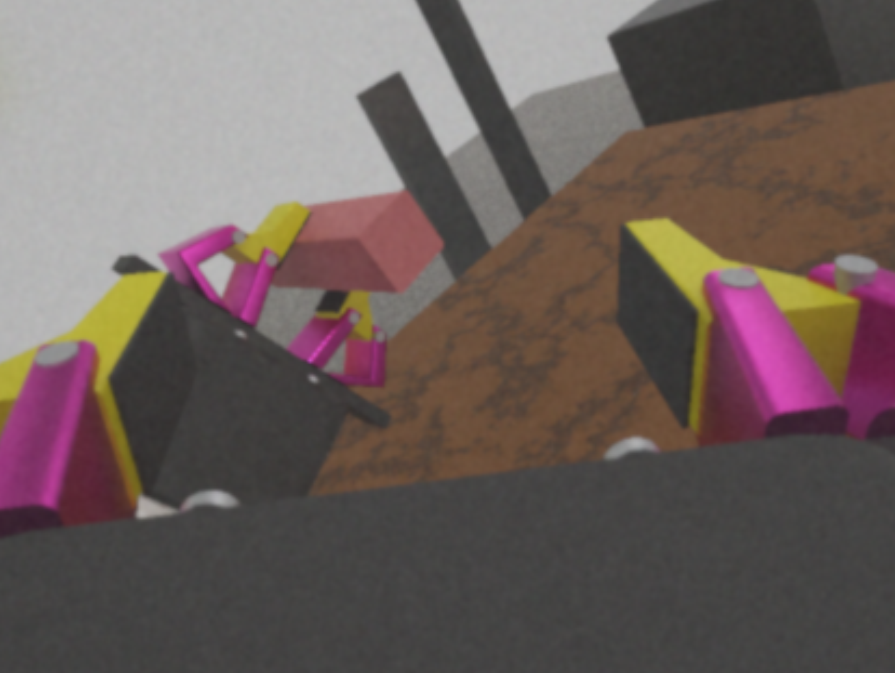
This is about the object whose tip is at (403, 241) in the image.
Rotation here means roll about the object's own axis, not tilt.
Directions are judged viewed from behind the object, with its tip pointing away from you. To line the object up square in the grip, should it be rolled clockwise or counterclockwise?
clockwise
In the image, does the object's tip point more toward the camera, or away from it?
toward
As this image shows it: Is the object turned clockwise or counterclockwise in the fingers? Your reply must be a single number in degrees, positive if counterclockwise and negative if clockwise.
-16
